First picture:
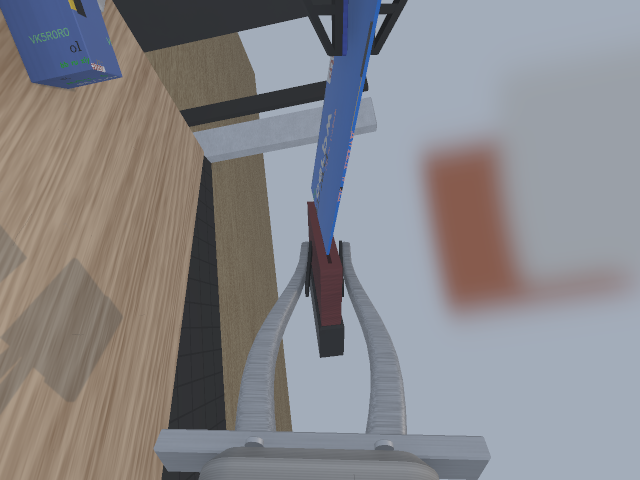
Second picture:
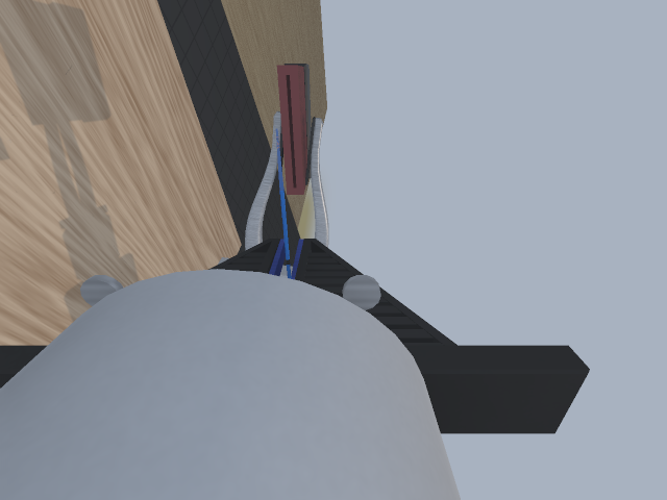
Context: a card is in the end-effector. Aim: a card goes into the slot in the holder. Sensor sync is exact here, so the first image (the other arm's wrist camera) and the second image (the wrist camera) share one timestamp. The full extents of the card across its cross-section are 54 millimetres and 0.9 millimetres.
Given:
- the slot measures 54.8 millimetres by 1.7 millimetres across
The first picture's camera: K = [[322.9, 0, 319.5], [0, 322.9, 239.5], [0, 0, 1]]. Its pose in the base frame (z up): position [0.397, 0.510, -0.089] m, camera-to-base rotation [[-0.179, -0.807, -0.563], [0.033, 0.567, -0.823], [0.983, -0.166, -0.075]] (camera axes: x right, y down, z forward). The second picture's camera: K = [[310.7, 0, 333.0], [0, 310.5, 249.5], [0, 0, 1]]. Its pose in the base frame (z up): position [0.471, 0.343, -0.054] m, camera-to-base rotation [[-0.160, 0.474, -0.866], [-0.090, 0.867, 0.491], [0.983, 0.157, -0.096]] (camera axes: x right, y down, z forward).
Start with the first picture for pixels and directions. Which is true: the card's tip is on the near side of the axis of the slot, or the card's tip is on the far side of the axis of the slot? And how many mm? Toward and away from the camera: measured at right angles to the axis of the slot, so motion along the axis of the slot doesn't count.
near side, 20.7 mm
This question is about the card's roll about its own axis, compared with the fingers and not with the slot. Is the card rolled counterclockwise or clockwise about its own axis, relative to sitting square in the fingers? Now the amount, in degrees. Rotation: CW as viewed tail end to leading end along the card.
0.0 deg
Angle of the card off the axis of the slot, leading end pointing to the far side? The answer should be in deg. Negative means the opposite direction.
-1.0
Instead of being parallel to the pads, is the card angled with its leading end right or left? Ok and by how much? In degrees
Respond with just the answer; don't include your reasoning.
left, 9.7 deg
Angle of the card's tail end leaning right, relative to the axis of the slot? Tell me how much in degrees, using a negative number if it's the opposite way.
9.7
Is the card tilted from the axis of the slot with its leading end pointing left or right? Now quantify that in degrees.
left, 9.7 deg
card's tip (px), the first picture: [318, 216]
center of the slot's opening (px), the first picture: [322, 229]
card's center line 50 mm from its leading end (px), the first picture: [340, 86]
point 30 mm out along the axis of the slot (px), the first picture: [321, 174]
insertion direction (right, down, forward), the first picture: [0.02, 0.82, 0.57]
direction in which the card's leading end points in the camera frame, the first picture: [-0.15, 0.82, 0.55]
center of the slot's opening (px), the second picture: [291, 136]
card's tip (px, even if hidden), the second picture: [281, 187]
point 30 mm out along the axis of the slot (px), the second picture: [283, 148]
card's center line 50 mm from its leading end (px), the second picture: [285, 231]
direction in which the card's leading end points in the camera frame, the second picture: [-0.17, -0.49, 0.86]
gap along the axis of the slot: 20.0 mm
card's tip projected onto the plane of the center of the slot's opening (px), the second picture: [286, 175]
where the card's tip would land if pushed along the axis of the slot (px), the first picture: [319, 254]
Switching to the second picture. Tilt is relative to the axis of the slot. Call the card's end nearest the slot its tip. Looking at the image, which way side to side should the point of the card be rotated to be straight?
Right
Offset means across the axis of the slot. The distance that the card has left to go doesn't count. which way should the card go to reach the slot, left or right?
right
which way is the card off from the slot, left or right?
left
